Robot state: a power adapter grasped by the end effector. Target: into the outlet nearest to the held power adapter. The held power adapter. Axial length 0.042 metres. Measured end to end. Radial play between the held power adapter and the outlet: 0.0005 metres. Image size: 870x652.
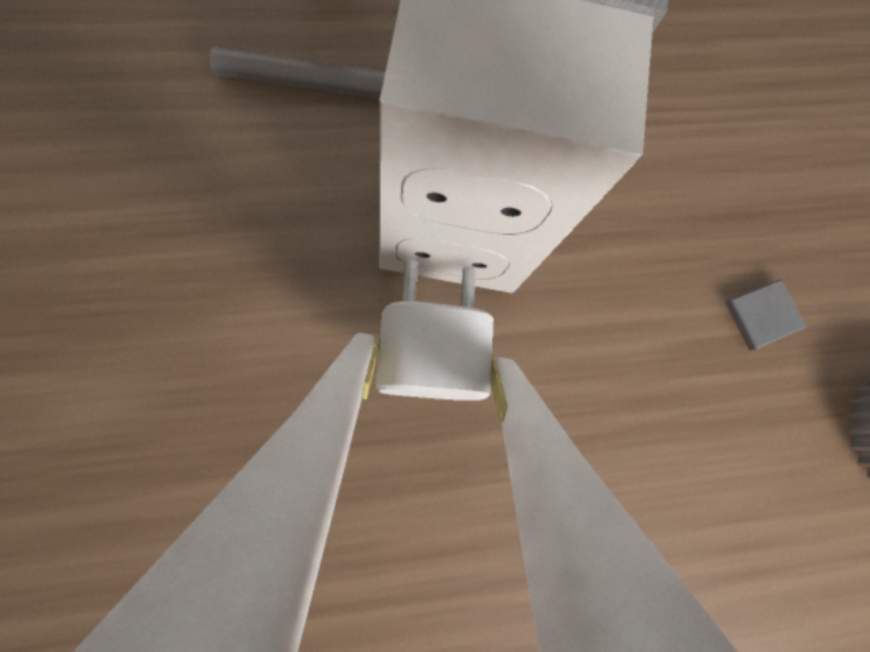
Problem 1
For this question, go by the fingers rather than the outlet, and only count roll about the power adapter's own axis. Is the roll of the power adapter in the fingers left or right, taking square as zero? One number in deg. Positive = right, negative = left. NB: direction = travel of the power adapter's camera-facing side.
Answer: 5
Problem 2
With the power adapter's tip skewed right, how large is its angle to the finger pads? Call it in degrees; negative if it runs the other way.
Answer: -5
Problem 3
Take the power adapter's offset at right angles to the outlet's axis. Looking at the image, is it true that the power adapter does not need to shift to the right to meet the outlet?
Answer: No
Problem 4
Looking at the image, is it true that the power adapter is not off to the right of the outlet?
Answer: Yes
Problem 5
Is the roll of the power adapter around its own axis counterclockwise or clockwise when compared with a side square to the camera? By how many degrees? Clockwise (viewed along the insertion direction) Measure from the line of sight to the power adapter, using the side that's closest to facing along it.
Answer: 10° clockwise
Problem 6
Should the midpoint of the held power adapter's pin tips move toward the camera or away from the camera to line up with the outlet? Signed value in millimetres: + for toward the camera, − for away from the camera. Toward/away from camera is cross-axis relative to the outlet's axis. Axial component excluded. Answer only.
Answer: -2
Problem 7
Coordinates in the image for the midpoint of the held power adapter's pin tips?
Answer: (440, 264)
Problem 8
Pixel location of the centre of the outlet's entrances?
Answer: (451, 260)
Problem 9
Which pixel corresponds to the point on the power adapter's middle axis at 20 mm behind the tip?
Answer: (436, 324)
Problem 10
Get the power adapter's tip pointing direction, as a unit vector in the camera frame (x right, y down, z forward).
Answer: [0.07, -0.98, 0.21]
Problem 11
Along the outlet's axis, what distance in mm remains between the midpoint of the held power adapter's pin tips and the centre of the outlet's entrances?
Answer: 3 mm
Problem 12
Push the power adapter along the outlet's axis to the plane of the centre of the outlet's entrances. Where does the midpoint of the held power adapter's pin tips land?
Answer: (441, 256)
